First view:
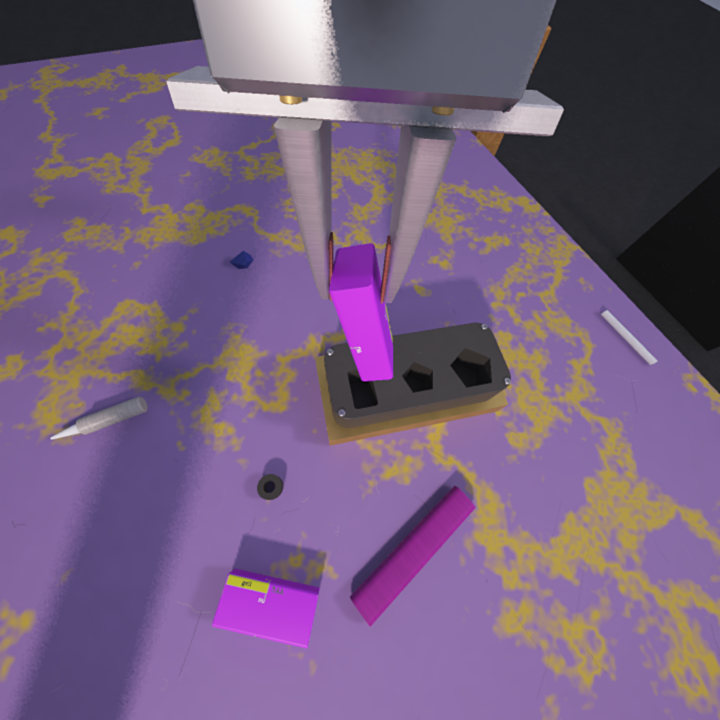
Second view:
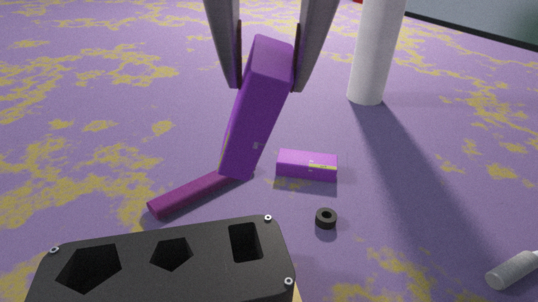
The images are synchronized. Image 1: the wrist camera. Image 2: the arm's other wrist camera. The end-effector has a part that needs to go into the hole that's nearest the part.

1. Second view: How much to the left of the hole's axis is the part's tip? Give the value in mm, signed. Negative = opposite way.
+3.7

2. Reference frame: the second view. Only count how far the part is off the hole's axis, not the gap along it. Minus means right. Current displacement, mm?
3.7 mm
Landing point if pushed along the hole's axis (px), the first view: [368, 393]
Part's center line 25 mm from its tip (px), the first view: [368, 325]
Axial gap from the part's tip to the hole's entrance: 57.8 mm
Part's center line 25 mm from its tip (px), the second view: [249, 121]

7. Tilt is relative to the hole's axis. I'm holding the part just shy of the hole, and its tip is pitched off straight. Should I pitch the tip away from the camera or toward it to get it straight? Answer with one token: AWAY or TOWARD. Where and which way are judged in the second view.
TOWARD

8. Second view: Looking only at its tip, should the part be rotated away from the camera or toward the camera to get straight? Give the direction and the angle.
Toward the camera, 14°

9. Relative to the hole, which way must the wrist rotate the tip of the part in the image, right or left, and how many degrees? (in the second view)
Right, 15 degrees

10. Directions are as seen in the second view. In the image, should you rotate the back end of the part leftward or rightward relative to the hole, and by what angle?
Leftward, 15°

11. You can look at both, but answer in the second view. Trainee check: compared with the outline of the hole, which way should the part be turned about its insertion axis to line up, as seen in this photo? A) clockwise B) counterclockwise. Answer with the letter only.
B
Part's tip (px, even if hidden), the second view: [236, 156]

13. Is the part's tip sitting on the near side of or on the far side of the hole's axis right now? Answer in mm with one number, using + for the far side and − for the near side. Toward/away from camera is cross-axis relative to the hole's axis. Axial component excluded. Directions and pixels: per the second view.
+4.1

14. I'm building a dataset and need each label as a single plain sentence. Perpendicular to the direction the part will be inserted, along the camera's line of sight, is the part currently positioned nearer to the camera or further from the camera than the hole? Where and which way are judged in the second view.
It is positioned further from the camera.
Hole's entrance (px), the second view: [244, 241]
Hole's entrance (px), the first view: [362, 388]
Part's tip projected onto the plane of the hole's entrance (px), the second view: [238, 236]
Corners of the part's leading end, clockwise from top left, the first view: [364, 340], [391, 337], [392, 378], [361, 380]

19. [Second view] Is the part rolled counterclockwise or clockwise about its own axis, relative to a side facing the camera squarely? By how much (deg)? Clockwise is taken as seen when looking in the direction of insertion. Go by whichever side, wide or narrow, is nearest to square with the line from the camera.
8 deg counterclockwise
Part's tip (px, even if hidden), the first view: [377, 358]
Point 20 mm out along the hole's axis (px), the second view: [244, 216]
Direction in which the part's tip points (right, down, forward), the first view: [0.21, 0.60, 0.77]

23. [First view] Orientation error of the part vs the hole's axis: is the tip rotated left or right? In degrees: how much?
18 deg right

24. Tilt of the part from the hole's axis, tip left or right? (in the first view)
Right
